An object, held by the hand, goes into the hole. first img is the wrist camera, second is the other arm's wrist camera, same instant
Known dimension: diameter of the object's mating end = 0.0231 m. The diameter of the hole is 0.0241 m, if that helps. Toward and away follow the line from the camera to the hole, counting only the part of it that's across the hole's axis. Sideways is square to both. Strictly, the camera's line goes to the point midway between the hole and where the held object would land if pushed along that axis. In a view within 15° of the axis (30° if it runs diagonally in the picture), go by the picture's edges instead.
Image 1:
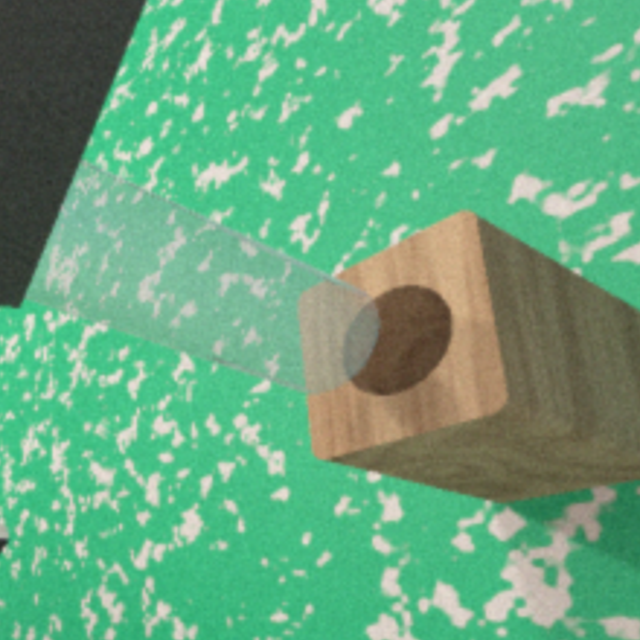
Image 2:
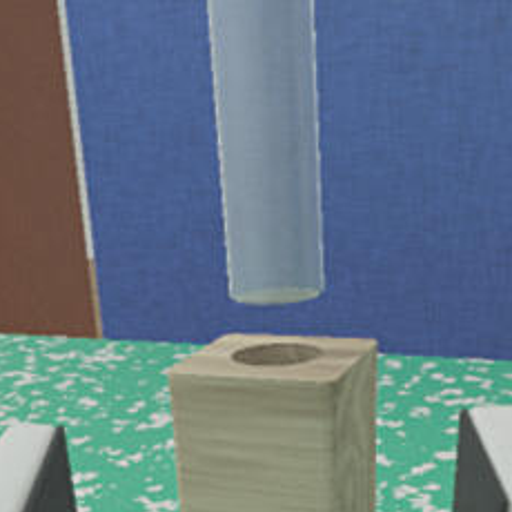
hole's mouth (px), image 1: (393, 340)
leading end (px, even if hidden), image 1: (328, 341)
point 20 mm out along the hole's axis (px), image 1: (334, 317)
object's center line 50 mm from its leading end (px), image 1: (148, 269)
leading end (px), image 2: (277, 295)
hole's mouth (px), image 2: (276, 354)
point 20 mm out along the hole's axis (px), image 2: (273, 275)
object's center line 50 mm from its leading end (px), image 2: (264, 72)
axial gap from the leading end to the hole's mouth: 16.0 mm
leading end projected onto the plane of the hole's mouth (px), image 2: (279, 359)
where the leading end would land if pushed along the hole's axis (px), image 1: (374, 358)
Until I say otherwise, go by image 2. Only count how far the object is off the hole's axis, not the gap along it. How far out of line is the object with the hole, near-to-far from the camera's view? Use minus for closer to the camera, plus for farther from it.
-5.0 mm
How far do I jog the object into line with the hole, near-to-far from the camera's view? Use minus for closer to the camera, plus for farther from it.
+5.0 mm
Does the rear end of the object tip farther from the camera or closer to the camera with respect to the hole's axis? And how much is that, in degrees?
farther, 0.5°
